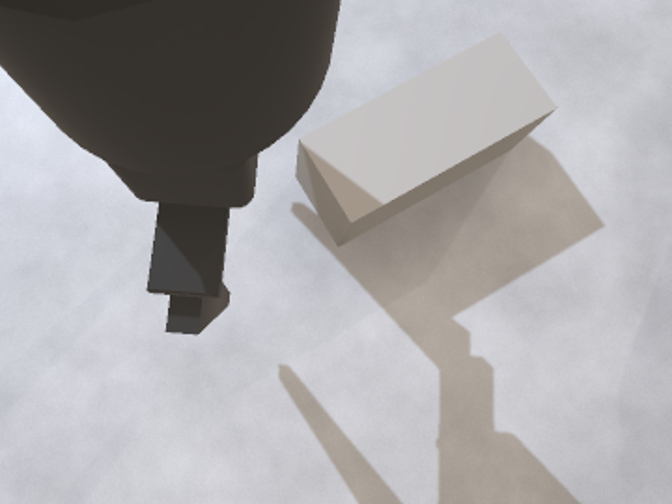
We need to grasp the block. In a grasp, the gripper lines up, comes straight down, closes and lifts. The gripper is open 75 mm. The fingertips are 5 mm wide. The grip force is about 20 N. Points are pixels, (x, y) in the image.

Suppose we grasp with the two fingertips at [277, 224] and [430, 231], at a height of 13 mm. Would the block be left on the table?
Yes
